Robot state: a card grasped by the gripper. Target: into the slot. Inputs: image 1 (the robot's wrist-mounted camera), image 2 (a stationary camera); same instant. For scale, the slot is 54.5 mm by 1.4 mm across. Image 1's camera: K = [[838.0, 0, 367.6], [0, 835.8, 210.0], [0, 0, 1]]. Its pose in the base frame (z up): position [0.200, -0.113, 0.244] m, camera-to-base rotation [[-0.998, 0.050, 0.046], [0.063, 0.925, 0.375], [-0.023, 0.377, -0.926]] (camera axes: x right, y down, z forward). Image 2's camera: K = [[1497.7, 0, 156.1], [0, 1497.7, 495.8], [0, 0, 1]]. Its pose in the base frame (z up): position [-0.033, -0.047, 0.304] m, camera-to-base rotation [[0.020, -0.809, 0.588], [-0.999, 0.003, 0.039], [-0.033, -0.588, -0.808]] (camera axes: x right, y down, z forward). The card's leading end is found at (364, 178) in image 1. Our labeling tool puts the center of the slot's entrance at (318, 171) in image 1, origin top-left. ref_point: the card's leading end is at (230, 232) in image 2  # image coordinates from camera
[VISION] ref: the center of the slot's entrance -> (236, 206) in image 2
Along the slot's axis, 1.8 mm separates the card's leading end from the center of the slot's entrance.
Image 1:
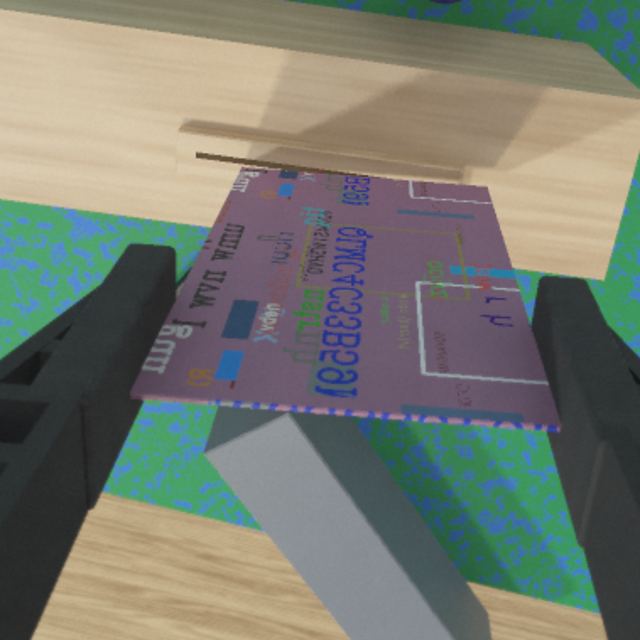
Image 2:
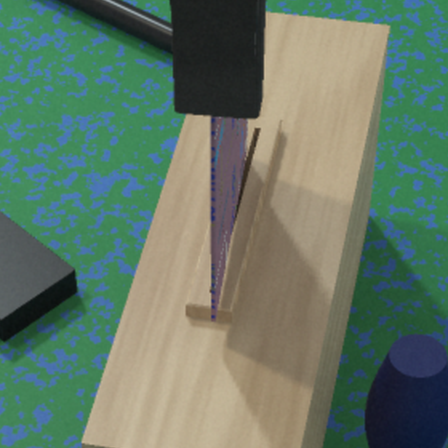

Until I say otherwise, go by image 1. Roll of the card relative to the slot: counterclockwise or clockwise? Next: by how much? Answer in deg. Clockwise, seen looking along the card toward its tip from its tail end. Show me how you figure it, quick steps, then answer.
Across its tip, its midline runs from (248, 169) to (480, 187)
Matched to the slot, that would run from (248, 162) to (479, 194)
So it's rolled about 3° counterclockwise
Answer: counterclockwise, 3 deg
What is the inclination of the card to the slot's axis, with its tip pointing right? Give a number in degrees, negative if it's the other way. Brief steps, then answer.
Tip at (364, 178)
50 mm back along its center line: (356, 281)
If it were straight, that would be at (356, 281)
The difference has a component of 0.0 px right
At about 6.08 px/mm, that's 0.0 / 6.08 = 0.0 mm
Its tail end leans asin(0.0 / 50) = 0° that way
Answer: 0
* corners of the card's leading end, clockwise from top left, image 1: (248, 167), (481, 185), (480, 189), (248, 171)
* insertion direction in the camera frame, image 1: [0.02, -0.38, 0.93]
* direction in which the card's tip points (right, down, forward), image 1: [0.02, -0.38, 0.93]
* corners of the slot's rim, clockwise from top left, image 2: (254, 130), (260, 130), (216, 290), (210, 289)
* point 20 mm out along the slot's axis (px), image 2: (237, 137)
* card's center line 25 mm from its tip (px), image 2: (230, 144)
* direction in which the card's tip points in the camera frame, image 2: [0.03, 0.59, 0.81]
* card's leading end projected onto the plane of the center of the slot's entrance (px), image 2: (229, 238)
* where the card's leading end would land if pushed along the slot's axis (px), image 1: (364, 175)
